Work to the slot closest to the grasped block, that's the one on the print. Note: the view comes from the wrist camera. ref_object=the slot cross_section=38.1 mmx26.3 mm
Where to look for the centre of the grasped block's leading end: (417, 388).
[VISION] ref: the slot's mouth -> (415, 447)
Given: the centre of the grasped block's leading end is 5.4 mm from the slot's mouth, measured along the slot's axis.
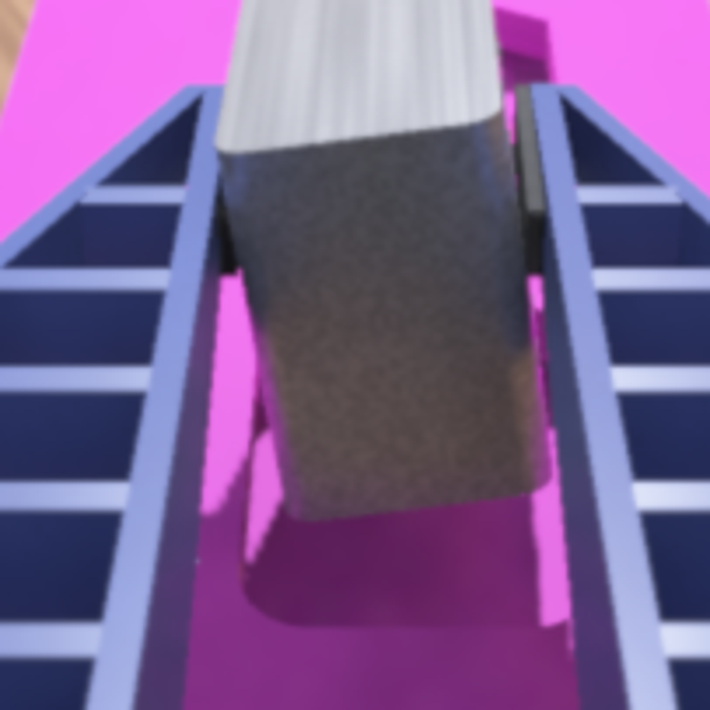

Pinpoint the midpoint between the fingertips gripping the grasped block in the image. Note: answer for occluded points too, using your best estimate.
(381, 115)
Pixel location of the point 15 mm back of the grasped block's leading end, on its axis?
(389, 218)
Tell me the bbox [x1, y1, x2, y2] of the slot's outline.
[233, 299, 604, 628]
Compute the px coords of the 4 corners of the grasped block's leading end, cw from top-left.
(302, 302), (530, 273), (555, 492), (282, 525)
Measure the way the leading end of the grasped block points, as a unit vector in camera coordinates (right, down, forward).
[0.15, 0.93, 0.33]
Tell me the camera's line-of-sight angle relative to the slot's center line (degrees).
49
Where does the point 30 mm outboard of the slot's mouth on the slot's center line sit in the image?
(418, 124)
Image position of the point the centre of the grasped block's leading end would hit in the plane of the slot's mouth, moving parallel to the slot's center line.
(416, 442)
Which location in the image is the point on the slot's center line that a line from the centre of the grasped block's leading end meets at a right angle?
(415, 393)
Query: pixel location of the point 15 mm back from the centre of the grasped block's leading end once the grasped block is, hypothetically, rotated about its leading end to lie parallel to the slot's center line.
(418, 229)
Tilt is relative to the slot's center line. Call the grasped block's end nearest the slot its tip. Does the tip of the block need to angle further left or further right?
Further left
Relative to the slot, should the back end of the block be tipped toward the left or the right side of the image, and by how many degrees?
Toward the right side, 9 degrees
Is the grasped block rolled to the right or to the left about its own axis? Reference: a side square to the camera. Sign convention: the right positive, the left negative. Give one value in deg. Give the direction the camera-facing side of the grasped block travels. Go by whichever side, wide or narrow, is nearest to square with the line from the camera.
-5
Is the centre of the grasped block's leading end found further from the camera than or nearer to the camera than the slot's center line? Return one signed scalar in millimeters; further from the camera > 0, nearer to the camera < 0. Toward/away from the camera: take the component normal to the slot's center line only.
0.6
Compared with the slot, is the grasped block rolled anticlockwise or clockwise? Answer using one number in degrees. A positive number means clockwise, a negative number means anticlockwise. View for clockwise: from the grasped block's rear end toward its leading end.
0
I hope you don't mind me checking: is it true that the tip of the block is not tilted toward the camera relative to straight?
No
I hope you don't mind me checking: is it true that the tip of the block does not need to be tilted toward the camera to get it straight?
Yes
